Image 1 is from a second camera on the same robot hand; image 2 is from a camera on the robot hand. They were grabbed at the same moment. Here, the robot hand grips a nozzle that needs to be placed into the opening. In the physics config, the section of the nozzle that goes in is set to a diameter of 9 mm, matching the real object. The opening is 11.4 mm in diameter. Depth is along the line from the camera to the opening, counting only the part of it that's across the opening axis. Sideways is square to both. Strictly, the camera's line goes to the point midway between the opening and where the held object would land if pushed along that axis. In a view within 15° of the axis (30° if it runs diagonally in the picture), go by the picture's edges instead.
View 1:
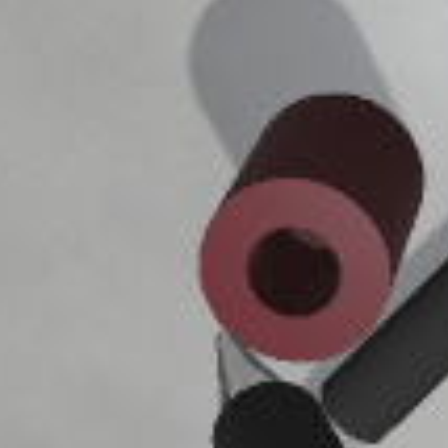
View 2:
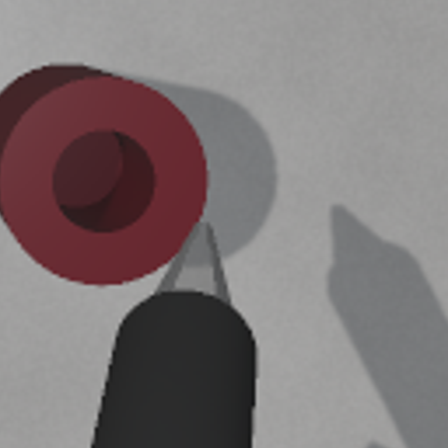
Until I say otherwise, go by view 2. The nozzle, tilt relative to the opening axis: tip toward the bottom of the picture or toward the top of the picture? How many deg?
16 deg up
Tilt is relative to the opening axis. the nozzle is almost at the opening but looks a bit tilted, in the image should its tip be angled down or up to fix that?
its tip should be angled down.
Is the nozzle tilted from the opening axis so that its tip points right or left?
right
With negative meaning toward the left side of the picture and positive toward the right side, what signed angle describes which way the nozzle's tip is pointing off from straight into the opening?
+14°
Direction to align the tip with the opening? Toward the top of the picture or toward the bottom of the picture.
up
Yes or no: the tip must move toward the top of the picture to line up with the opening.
yes
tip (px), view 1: (224, 337)
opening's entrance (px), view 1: (293, 272)
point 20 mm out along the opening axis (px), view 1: (262, 338)
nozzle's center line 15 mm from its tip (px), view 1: (251, 395)
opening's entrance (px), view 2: (103, 181)
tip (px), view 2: (202, 230)
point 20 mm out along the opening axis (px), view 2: (133, 204)
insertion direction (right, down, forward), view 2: [-0.10, -0.04, 0.99]
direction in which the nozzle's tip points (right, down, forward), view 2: [0.16, -0.32, 0.94]
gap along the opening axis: 30 mm
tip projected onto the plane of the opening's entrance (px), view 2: (146, 192)
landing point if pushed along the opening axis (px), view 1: (275, 236)
